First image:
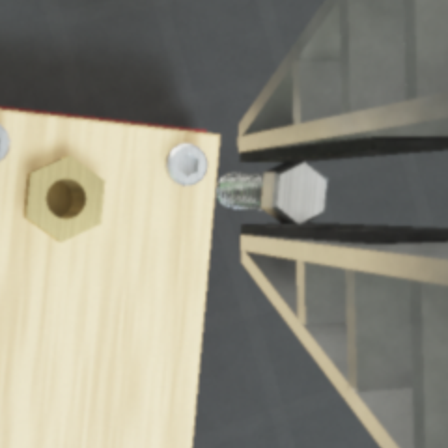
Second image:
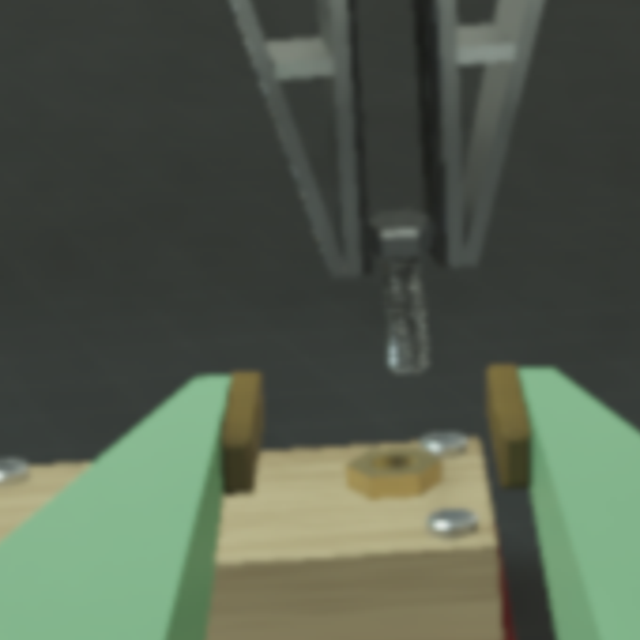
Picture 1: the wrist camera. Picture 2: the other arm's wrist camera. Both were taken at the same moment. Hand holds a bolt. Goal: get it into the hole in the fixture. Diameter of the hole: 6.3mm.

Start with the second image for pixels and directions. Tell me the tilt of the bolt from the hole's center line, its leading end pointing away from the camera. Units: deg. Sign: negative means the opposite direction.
+9
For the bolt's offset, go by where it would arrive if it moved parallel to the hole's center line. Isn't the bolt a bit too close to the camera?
Yes
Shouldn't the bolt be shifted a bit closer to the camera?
No
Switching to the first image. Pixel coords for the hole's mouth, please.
[66, 198]
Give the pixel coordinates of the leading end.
[231, 190]
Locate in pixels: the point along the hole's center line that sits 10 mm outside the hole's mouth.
[78, 198]
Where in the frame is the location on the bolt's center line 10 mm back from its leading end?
[264, 191]
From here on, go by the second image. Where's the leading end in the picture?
[409, 365]
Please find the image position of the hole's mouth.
[393, 462]
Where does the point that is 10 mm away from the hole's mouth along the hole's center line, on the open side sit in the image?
[388, 393]
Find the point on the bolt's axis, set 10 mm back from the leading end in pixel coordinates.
[403, 293]
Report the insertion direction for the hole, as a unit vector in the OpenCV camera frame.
[0.06, 0.96, 0.27]
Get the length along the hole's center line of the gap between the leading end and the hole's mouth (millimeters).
19.6
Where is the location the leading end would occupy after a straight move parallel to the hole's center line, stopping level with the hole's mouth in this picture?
[418, 510]
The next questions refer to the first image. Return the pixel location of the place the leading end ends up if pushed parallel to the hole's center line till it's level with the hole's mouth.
[192, 191]
